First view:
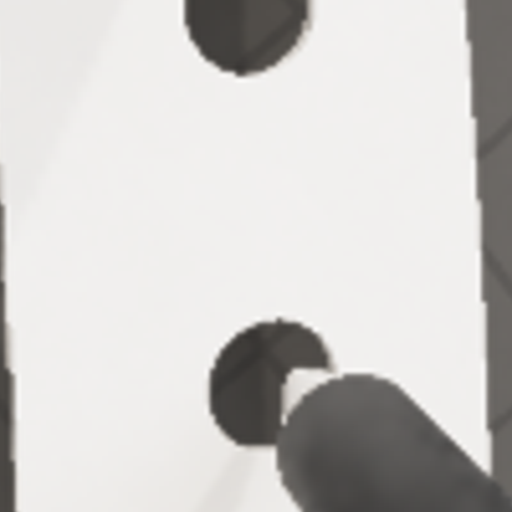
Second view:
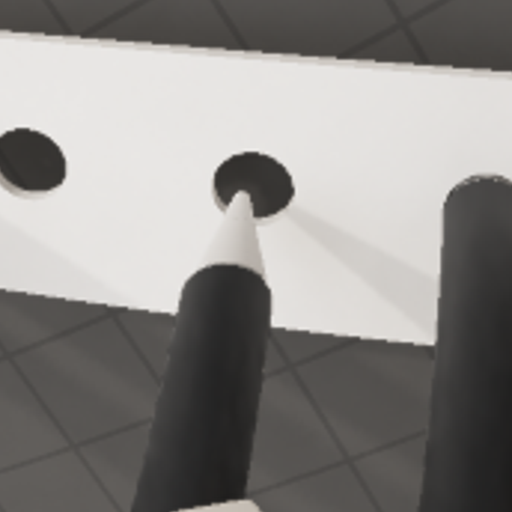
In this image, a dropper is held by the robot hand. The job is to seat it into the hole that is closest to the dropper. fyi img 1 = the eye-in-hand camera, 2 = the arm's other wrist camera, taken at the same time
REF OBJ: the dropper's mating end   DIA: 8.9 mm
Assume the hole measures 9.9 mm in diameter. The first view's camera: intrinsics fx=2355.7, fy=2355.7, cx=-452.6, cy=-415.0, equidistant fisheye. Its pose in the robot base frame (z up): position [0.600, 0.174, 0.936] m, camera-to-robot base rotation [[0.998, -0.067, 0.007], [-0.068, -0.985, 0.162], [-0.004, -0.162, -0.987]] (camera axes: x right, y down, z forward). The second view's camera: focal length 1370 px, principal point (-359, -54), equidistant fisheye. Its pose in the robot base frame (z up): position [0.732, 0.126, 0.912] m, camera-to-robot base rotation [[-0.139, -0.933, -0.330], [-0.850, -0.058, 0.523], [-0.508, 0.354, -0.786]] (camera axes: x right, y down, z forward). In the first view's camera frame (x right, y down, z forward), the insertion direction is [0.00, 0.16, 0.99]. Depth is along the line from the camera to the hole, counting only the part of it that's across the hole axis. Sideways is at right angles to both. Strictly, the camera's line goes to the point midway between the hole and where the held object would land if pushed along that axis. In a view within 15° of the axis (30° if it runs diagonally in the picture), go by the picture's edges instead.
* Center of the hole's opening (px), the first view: (273, 386)
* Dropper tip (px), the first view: (297, 381)
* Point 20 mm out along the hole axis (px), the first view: (365, 438)
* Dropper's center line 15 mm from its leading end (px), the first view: (343, 438)
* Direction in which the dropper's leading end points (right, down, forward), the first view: [0.11, 0.09, 0.99]
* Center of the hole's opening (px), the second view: (252, 189)
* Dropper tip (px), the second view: (241, 198)
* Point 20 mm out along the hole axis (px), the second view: (224, 288)
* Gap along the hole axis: 3.4 mm
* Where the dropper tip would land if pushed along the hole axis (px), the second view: (246, 183)
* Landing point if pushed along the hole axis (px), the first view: (283, 374)
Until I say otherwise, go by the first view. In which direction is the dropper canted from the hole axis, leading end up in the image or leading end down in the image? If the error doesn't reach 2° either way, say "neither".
Up
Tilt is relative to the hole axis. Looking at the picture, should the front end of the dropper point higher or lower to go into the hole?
lower
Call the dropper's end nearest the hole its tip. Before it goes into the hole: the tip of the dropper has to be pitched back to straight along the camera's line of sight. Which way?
Toward the lens
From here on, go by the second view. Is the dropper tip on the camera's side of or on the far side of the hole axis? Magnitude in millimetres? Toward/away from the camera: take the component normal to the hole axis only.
0.7 mm to the camera's side
